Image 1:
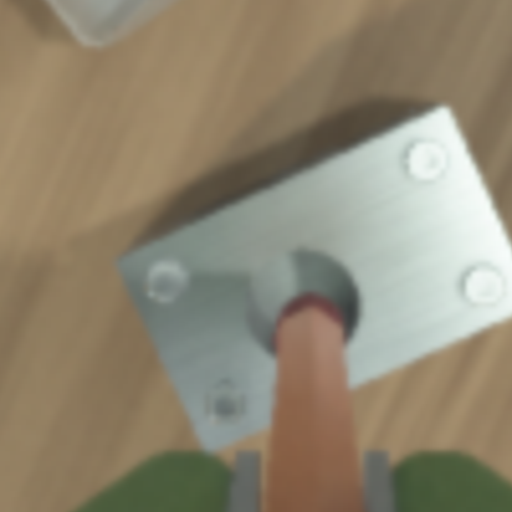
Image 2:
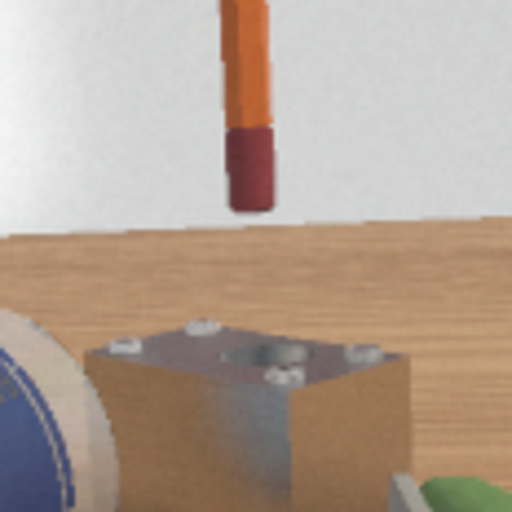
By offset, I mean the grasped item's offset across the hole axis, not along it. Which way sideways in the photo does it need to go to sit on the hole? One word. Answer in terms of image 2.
right

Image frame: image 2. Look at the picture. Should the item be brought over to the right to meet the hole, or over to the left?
right

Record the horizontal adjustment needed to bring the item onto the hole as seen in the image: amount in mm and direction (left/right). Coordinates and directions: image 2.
1.3 mm right
